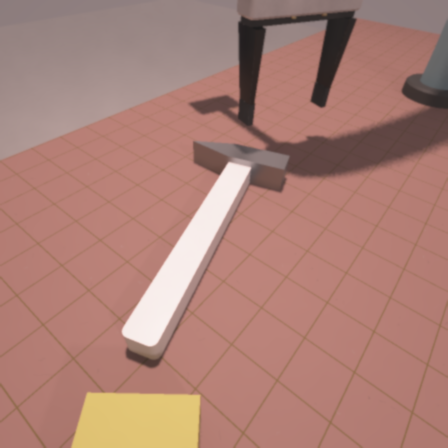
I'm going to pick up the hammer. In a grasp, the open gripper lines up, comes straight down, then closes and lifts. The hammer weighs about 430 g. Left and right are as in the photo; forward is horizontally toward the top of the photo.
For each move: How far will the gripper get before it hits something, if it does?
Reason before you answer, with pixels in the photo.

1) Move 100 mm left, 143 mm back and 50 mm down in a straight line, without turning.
Path of the gripper's tip: (283, 112) to (178, 240)
Height above the table: 43 mm to -7 mm
After 88 mm, a finger hits the hammer at (282, 154).
Answer: About 88 mm
